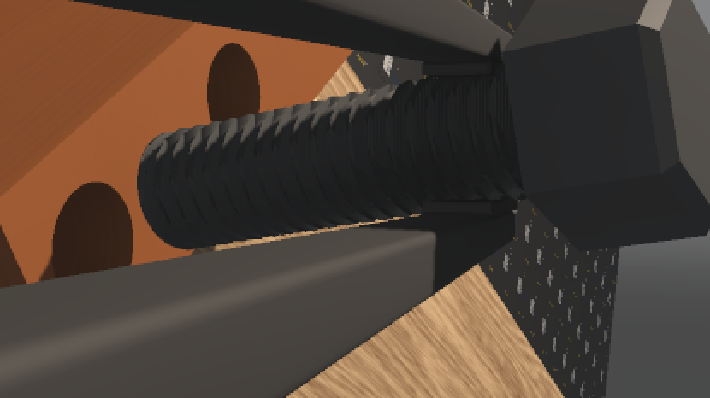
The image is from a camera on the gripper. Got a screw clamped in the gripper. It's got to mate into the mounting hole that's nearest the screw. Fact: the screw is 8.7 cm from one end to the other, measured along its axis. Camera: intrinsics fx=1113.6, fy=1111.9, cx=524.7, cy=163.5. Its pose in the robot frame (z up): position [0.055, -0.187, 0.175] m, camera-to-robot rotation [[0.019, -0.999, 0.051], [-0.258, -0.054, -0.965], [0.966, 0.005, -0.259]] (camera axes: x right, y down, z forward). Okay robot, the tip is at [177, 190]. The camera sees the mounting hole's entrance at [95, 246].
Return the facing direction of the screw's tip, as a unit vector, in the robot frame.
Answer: [-0.15, -0.16, -0.98]
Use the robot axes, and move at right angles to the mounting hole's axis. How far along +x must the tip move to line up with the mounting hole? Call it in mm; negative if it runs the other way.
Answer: -9.1
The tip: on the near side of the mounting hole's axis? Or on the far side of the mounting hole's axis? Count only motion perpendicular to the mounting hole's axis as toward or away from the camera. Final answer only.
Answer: Far side
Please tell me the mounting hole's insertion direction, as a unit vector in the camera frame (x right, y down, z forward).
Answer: [-0.97, -0.01, 0.26]
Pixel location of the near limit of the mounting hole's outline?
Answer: [51, 246]
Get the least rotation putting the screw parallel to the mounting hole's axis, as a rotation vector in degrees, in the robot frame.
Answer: [9, -8, 0]
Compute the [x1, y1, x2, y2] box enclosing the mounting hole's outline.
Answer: [52, 181, 133, 311]
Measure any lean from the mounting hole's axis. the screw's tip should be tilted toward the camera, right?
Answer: yes
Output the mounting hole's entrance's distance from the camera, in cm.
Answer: 19.0 cm
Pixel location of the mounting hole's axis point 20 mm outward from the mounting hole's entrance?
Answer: [207, 249]
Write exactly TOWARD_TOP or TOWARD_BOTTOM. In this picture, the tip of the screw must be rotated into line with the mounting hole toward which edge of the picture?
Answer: TOWARD_TOP
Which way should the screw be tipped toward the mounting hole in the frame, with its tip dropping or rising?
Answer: rising
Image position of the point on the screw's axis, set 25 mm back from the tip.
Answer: [305, 167]
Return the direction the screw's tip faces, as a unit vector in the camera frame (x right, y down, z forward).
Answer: [-0.90, 0.15, 0.40]
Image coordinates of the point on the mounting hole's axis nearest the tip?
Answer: [154, 247]
